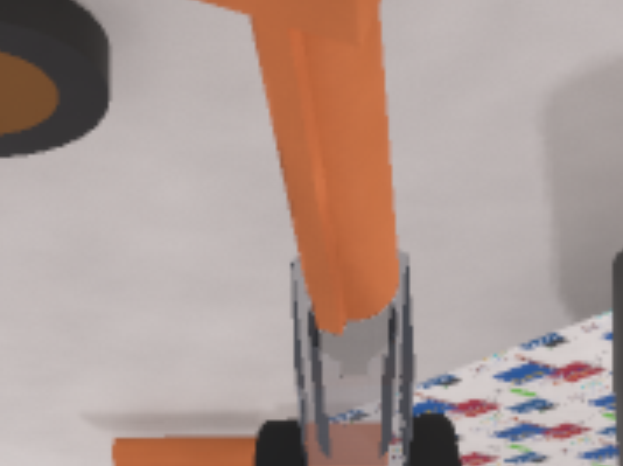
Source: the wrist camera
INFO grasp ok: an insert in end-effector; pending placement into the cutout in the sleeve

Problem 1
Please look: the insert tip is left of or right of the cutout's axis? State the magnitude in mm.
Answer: 0.1 mm right
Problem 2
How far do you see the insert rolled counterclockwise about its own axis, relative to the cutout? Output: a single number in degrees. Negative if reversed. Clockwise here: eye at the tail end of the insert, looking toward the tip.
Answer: -24
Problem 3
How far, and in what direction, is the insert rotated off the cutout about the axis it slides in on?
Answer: 24 degrees clockwise
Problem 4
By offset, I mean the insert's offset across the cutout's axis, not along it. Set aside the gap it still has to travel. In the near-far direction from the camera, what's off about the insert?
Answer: It's too near the camera.
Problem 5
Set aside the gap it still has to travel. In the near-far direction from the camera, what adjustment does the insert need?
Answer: Move it farther from the camera.
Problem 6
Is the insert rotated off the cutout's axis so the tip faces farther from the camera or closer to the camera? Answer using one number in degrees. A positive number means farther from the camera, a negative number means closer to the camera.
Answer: 1
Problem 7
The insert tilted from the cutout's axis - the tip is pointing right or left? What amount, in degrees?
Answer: 3 degrees right
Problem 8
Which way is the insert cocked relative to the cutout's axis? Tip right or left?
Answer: Right
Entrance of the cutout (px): (352,318)
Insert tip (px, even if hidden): (352,279)
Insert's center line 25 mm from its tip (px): (337,176)
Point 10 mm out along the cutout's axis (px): (351,283)
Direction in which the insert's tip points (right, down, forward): [0.11, 0.29, 0.95]
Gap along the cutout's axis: 15.5 mm
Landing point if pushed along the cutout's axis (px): (353,334)
